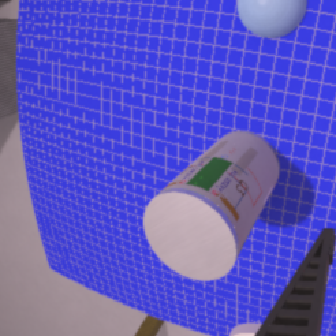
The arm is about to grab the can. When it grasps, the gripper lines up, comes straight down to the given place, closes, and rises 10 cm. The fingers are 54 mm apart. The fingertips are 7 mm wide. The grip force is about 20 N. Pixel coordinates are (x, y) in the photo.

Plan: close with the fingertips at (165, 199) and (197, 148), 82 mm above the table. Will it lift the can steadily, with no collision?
No
